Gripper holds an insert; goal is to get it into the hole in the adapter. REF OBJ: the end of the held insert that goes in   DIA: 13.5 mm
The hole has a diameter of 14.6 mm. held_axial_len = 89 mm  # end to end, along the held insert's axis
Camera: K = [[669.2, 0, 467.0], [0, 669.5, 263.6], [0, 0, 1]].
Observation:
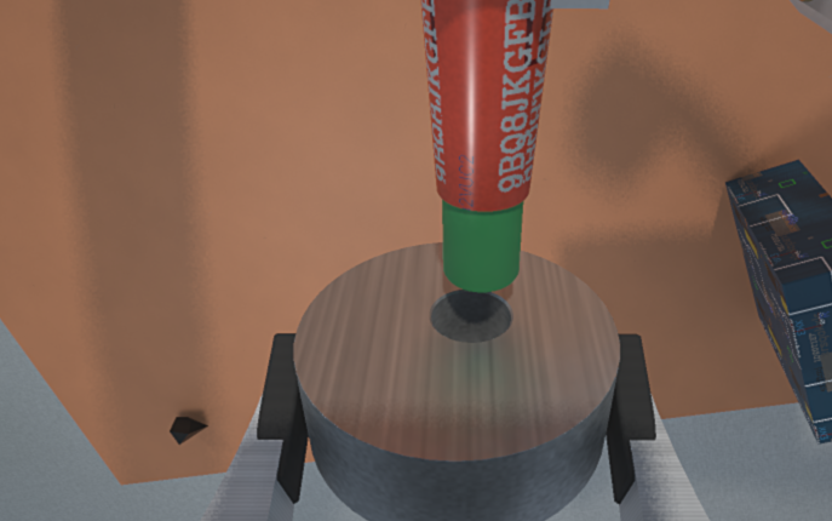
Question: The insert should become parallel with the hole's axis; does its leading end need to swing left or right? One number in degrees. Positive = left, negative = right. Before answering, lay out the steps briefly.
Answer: Leading end at x=481, y=270
30 mm back along its center line: x=484, y=110
If it were straight, that would be at x=484, y=110
The difference has a component of 0.4 px right
At about 6.57 px/mm, that's 0.4 / 6.57 = 0.1 mm
Its back end leans asin(0.1 / 30) = 0° that way
So: 0

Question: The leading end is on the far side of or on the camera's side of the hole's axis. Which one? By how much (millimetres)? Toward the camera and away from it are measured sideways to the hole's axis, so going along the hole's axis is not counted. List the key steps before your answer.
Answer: Leading end at x=481, y=270, hole at x=471, y=314
Gap along the axis ≈ 8.1 mm
Pushed straight in, it lands at x=480, y=306
Its miss has a component of 8.5 px away from the camera
Scale that way ≈ 3.46 px/mm
Offset = 8.5 / 3.46 = 2.5 mm
So: Far side, 2.5 mm

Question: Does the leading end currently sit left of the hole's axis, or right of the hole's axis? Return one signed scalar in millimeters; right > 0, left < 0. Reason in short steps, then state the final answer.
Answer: Leading end at x=481, y=270, hole at x=471, y=314
Gap along the axis ≈ 8.1 mm
Pushed straight in, it lands at x=480, y=306
Its miss has a component of 9.0 px right
Scale that way ≈ 5.44 px/mm
Offset = 9.0 / 5.44 = 1.7 mm
So: +1.7
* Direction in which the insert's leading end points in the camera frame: [-0.01, 0.82, 0.58]
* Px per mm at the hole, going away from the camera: 3.5
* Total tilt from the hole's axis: 0°
